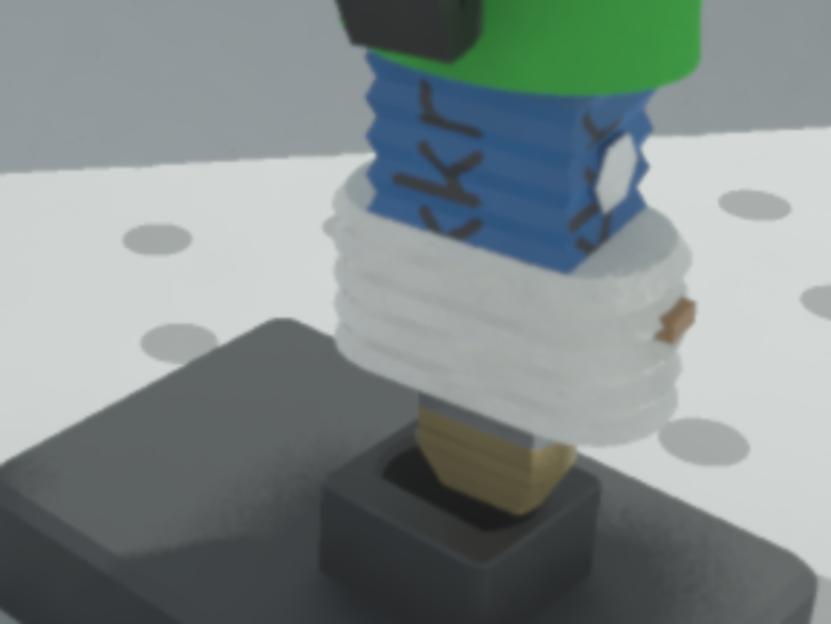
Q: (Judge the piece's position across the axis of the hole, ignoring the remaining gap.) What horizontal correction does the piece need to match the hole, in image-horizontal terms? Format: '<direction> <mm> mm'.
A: left 4 mm

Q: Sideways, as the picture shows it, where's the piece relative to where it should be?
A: Too far right

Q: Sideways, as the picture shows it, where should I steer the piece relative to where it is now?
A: Further left

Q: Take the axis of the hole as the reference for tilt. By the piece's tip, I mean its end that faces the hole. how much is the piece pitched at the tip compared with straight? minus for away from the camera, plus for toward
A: -3°

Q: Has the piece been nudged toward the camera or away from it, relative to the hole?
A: Toward it

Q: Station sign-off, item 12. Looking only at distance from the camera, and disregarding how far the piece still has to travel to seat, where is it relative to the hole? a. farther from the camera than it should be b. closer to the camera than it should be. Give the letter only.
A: b

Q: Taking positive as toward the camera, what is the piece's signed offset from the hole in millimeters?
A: +2 mm

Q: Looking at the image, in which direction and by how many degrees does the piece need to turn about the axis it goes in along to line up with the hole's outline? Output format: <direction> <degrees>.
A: clockwise 6

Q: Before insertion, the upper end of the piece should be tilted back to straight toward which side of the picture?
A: Right

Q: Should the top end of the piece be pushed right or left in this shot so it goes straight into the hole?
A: Right.

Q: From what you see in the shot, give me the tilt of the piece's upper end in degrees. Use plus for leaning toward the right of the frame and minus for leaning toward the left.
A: -2°
